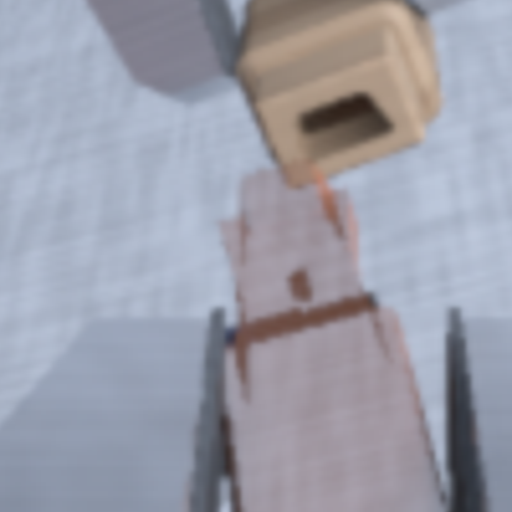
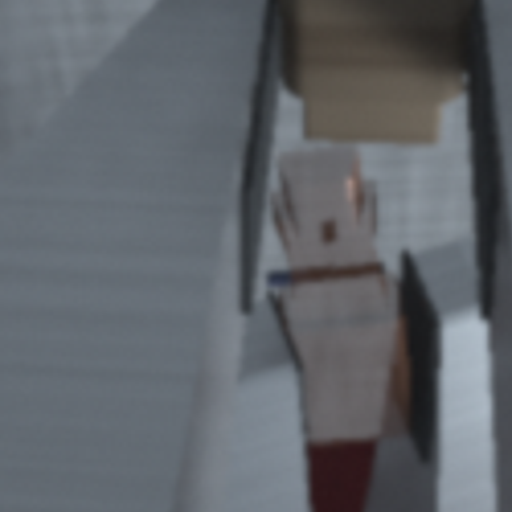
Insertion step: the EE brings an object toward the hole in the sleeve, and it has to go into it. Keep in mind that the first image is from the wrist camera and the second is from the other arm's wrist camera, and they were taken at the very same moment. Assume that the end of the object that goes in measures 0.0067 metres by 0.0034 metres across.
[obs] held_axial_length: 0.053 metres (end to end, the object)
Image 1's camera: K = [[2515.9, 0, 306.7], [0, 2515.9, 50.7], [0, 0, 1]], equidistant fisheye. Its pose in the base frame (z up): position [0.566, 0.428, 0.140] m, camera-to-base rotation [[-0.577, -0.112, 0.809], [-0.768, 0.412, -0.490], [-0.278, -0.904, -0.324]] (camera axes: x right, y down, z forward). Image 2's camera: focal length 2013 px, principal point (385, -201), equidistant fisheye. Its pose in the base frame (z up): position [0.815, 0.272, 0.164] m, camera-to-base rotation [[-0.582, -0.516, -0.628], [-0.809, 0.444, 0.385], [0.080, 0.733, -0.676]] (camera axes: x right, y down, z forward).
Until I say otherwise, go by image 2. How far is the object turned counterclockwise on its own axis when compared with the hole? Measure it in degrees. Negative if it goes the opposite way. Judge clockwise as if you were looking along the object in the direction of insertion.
-7.3
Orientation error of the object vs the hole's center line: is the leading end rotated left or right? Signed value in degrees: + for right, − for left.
-4.2
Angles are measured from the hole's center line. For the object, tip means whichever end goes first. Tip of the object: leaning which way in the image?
Left
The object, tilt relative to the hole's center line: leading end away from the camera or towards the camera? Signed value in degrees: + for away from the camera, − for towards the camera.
-4.3
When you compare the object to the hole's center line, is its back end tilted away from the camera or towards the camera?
Away
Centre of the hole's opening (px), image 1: (339, 125)
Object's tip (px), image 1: (281, 188)
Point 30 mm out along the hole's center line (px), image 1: (340, 301)
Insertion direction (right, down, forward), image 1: [0.01, -0.31, 0.95]
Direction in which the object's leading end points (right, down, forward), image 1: [-0.08, -0.36, 0.93]
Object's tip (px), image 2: (318, 165)
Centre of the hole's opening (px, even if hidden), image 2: (372, 108)
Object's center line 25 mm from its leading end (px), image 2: (339, 300)
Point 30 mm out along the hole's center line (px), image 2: (366, 302)
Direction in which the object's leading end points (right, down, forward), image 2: [-0.05, -0.64, -0.76]
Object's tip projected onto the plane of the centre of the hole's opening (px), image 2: (317, 107)
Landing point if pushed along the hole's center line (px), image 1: (283, 146)
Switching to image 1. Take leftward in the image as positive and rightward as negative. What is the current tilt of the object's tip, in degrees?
5.4°
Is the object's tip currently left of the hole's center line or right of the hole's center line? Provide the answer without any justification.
Left
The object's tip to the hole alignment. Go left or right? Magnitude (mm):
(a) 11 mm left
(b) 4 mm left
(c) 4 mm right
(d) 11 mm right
c
